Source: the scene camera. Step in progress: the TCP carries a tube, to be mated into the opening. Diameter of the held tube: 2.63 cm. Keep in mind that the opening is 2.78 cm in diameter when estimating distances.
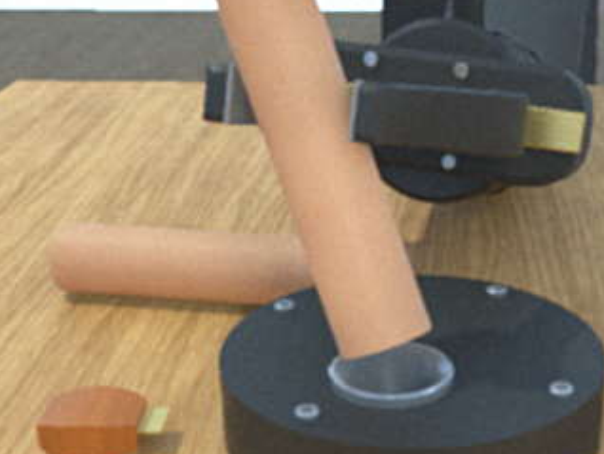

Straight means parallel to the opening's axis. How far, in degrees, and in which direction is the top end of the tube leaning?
19° to the left
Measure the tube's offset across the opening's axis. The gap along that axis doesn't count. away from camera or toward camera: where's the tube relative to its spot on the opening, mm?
away from camera, 2.8 mm
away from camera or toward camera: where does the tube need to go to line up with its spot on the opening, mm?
toward camera, 2.8 mm
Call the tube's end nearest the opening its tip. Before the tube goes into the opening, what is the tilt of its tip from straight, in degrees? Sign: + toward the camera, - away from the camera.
+19°
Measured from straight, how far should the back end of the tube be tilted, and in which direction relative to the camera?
19°, toward the camera
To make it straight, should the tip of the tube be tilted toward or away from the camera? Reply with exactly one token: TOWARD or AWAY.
AWAY
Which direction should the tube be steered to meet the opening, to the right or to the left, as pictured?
It should be steered to the right.
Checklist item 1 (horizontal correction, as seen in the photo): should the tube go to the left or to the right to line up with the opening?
Right
